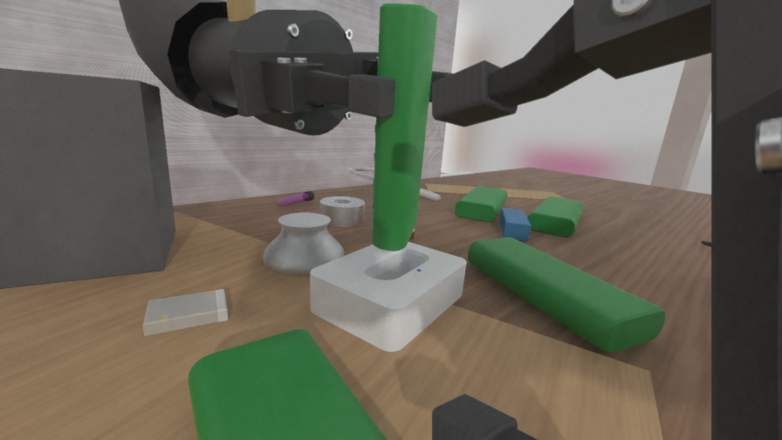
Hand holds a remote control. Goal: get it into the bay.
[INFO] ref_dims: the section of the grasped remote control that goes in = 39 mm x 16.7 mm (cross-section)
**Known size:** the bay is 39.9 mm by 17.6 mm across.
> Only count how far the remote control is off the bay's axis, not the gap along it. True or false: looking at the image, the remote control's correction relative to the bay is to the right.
True

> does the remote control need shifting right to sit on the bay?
yes

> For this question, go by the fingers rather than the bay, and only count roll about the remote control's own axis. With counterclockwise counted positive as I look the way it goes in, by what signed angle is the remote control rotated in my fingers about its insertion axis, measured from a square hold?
22°

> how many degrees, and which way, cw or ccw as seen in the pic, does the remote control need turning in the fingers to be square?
22° cw

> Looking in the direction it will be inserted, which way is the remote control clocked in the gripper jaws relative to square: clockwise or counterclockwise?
Counterclockwise

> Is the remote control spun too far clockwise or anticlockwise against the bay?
anticlockwise

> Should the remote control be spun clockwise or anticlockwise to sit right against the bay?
clockwise

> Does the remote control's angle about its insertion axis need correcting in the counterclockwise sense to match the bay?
No.

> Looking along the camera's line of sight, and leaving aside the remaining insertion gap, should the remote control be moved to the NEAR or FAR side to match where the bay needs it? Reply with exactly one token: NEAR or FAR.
NEAR

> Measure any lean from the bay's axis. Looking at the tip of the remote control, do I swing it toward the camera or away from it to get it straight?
Toward

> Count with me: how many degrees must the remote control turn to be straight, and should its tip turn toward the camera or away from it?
11 degrees, toward the camera.

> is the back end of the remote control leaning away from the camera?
no
